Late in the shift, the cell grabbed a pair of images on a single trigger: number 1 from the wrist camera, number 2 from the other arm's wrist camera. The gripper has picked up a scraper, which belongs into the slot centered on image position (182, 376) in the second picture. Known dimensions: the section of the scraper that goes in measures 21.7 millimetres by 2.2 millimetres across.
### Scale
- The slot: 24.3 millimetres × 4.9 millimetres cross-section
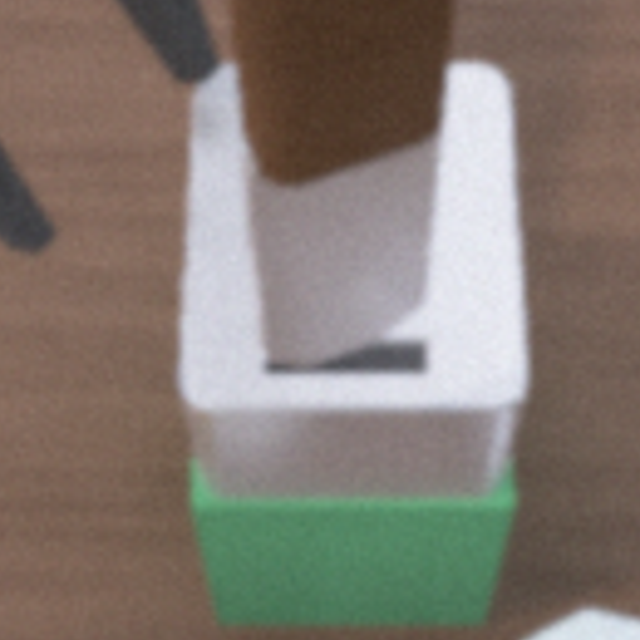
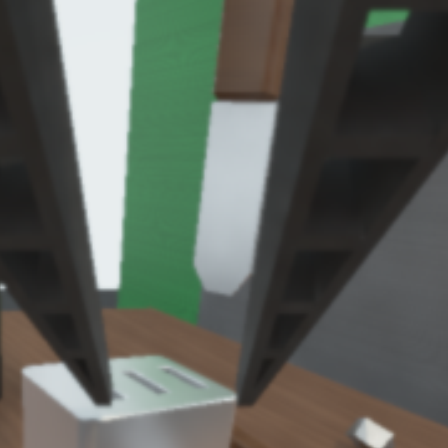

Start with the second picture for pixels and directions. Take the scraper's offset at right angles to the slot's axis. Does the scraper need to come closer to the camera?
Yes.

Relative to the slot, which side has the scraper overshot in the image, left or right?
Right
